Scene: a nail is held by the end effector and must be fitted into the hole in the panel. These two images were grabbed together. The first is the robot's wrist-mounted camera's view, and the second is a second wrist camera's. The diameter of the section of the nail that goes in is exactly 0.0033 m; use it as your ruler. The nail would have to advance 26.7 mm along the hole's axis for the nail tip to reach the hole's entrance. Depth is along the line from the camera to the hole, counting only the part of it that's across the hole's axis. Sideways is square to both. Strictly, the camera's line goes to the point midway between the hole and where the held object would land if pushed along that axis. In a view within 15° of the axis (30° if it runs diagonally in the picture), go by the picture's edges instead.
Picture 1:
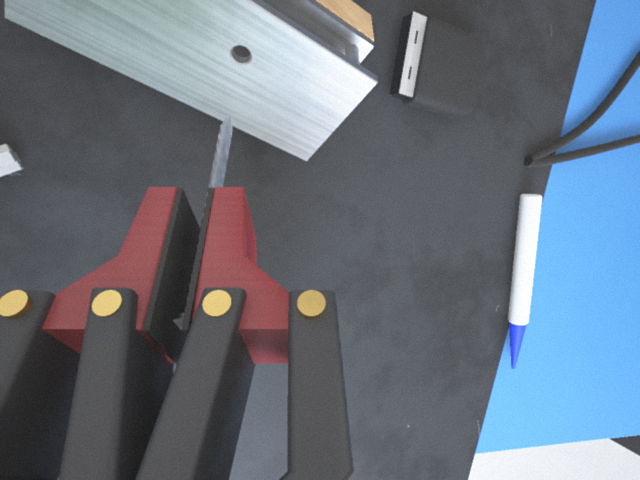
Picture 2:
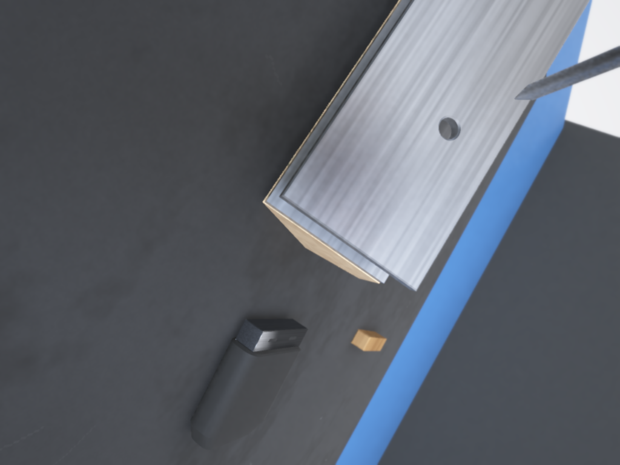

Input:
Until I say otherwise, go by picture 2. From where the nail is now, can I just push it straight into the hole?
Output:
Yes. It's lined up and straight, so slide it straight in.
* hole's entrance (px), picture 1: (240, 55)
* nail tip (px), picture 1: (228, 115)
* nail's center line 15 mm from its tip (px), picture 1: (221, 155)
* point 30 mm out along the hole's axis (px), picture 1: (229, 121)
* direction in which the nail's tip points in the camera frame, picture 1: [0.00, -0.84, 0.54]
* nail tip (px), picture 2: (515, 98)
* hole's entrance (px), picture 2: (449, 128)
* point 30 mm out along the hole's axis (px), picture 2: (528, 97)
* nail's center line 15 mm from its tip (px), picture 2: (570, 76)
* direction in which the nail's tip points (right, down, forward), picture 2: [-0.26, 0.00, 0.97]
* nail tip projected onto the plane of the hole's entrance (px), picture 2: (447, 125)
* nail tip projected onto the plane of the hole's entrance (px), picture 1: (239, 57)
